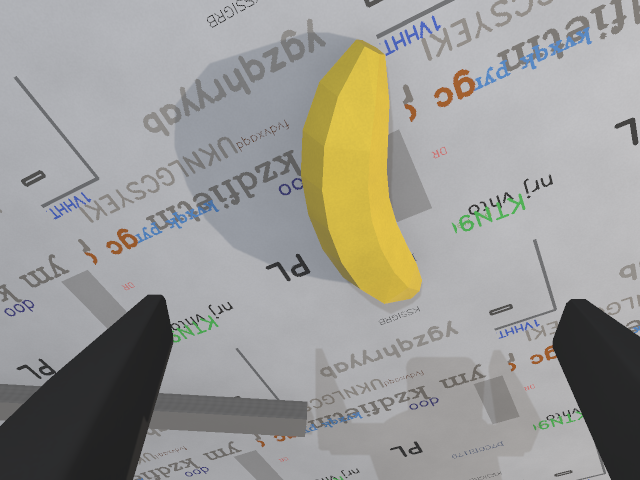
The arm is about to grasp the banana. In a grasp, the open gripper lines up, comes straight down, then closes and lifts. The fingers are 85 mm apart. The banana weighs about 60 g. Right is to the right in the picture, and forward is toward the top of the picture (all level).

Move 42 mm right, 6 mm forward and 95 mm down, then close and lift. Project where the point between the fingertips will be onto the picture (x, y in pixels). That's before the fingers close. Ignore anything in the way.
(459, 135)

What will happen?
A finger hits the banana on the way in.

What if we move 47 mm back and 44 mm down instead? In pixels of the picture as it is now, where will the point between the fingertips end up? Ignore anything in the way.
(348, 335)

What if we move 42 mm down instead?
(352, 220)

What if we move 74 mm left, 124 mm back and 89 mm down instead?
(193, 382)

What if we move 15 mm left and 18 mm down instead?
(299, 271)

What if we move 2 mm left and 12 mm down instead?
(351, 284)

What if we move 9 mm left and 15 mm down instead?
(324, 277)

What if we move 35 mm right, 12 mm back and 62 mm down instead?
(454, 220)

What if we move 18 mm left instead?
(279, 319)
